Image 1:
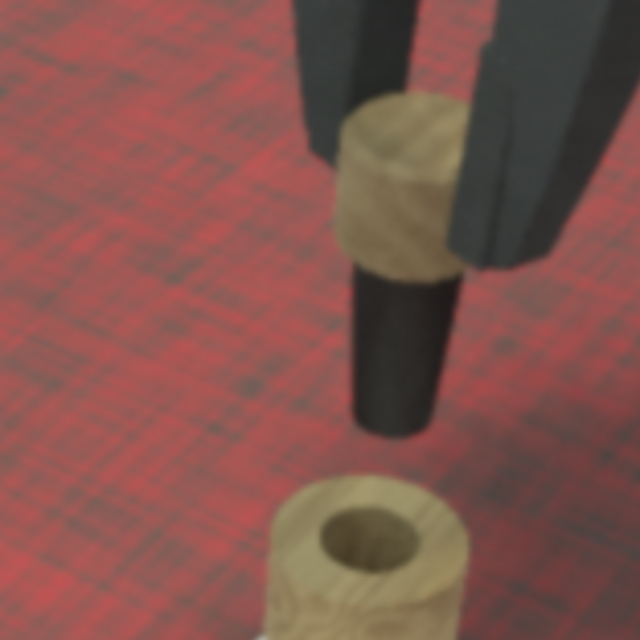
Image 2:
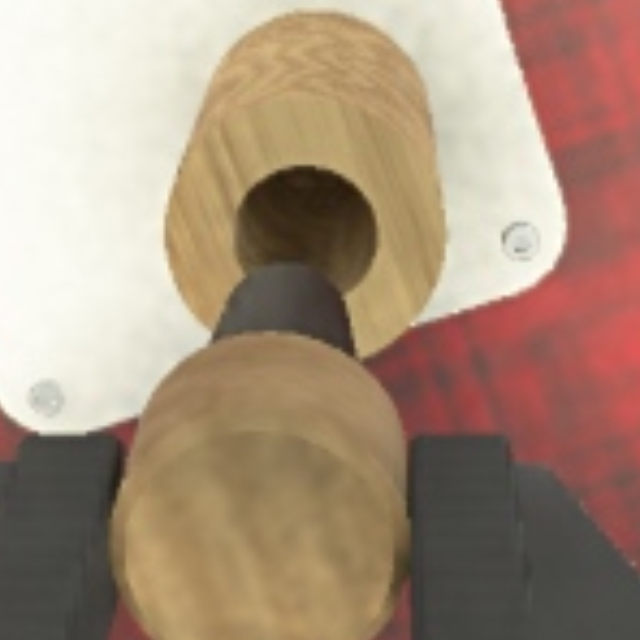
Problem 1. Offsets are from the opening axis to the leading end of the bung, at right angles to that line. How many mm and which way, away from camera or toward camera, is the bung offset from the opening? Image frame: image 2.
1 mm away from the camera.

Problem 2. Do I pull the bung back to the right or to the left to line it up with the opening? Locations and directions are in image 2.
right
